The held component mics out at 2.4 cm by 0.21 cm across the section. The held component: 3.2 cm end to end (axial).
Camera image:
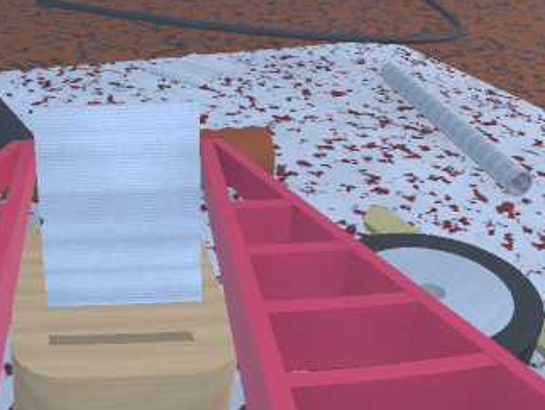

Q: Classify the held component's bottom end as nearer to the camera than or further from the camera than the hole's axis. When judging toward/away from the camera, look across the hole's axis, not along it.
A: nearer
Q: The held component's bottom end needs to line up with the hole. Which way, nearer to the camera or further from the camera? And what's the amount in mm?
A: further, 5.3 mm
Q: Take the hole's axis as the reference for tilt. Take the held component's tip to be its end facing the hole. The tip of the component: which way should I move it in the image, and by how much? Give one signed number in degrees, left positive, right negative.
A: 4.1°
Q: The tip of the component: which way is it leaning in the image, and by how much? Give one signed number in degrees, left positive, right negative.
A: -4.1°
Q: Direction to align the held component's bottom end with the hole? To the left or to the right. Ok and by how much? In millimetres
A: left, 0.2 mm
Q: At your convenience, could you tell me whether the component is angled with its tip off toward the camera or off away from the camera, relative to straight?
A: Toward
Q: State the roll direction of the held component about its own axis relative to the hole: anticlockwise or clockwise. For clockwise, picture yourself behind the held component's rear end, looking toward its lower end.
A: clockwise
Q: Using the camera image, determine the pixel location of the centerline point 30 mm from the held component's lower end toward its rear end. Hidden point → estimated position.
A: [116, 118]
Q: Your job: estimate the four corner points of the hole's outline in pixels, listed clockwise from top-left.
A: [48, 335], [191, 330], [193, 340], [49, 345]
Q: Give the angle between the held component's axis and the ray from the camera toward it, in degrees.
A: 61.4°
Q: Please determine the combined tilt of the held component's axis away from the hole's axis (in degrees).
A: 7.9°
